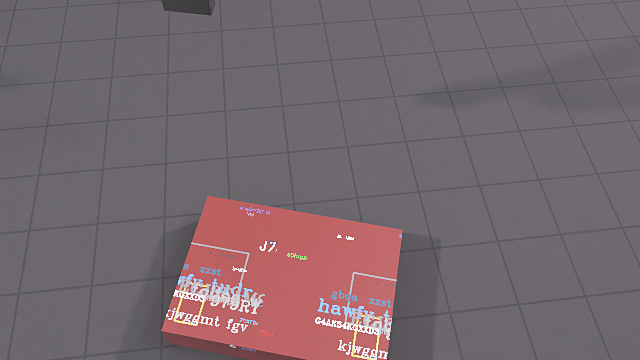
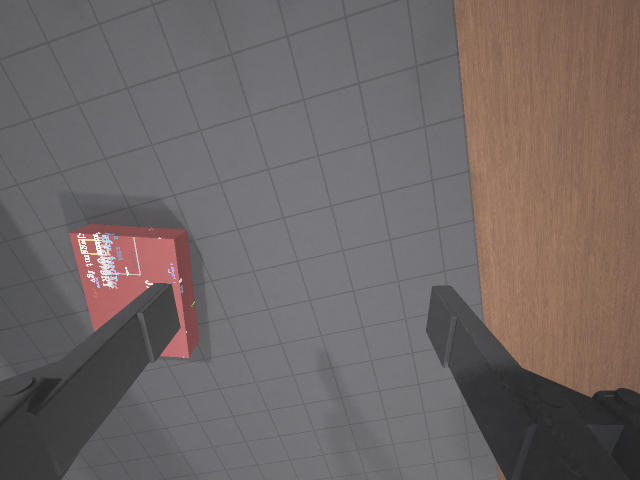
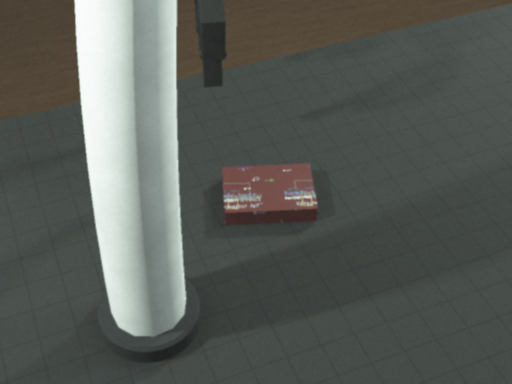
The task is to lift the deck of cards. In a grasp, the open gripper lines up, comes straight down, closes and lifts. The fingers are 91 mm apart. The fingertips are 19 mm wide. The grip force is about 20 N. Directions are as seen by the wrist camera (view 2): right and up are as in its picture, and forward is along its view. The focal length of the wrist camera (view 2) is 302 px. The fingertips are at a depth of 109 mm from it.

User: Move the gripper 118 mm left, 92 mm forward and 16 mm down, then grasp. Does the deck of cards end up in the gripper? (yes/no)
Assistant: no

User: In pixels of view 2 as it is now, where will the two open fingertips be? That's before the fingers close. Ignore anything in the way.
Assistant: (65, 299) and (199, 301)

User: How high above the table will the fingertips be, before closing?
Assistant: 22 mm

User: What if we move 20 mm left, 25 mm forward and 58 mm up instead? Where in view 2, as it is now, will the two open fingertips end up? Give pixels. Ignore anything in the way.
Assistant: (159, 164) and (362, 163)

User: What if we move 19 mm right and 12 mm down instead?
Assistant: (228, 337) and (481, 341)
